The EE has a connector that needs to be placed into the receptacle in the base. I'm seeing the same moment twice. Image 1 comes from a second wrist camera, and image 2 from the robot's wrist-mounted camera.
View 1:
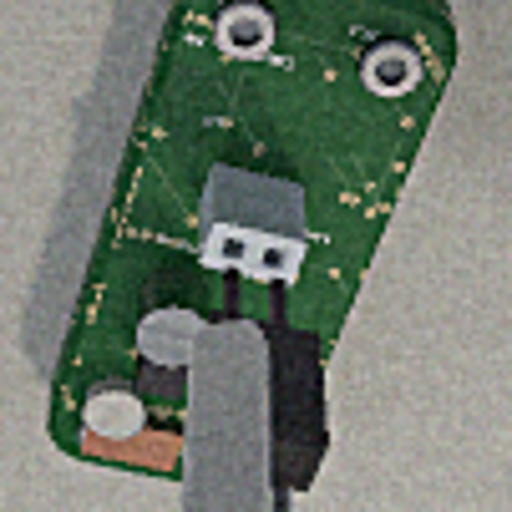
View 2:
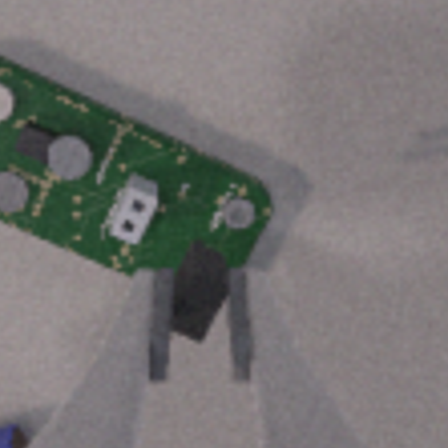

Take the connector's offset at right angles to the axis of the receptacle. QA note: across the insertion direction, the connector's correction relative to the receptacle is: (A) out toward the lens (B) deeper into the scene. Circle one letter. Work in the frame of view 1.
B
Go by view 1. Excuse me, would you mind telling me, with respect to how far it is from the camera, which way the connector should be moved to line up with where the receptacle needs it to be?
Farther from the camera
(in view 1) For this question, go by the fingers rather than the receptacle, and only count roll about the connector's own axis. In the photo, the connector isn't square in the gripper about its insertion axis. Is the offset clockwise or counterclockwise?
Clockwise
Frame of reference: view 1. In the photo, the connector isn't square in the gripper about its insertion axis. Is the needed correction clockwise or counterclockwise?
Counterclockwise
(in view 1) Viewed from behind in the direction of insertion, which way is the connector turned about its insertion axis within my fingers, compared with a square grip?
Clockwise
